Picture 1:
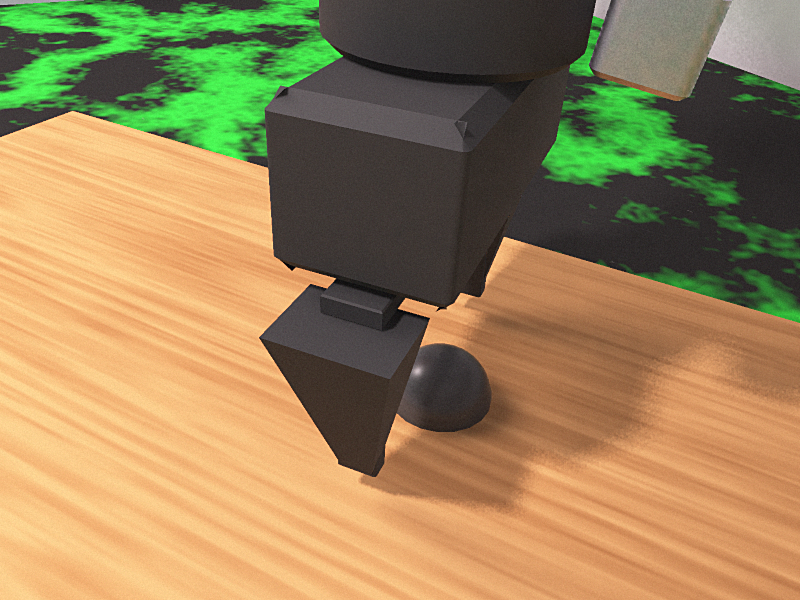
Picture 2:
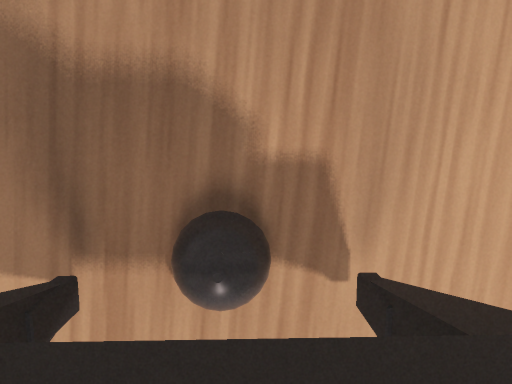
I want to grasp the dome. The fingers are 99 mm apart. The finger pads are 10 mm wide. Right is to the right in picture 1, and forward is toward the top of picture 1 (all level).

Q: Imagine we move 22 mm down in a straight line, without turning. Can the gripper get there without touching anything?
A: No.
